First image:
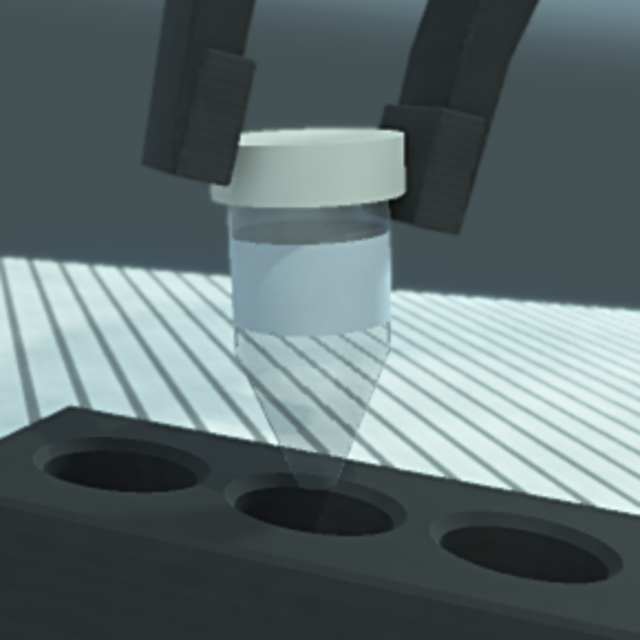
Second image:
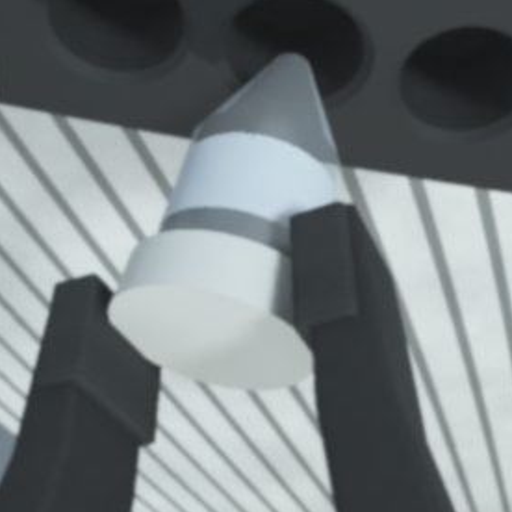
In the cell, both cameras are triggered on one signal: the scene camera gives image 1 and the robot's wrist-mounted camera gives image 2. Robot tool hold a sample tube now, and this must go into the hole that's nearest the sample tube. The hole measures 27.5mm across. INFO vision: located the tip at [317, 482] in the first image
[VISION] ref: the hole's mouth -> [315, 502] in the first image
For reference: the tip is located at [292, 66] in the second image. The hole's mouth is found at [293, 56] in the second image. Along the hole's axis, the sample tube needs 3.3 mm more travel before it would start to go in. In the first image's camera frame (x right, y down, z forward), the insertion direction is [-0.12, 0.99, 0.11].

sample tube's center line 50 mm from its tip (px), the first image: [307, 191]
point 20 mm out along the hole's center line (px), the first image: [330, 387]
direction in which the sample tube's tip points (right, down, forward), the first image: [0.03, 0.98, 0.17]
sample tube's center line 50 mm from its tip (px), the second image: [225, 292]
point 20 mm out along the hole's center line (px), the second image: [289, 130]
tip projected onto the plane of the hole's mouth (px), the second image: [292, 55]
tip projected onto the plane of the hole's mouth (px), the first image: [314, 501]
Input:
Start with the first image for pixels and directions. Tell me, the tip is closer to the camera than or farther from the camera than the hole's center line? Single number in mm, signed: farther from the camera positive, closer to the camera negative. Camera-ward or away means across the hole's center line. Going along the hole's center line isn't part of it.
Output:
+0.4
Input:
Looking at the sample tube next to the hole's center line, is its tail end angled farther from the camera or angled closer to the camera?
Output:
closer
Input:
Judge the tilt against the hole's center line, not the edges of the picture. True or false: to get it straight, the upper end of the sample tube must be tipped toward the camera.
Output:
False
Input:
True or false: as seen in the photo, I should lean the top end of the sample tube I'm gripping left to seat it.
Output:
False
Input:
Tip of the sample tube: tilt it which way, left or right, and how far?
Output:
9° to the left
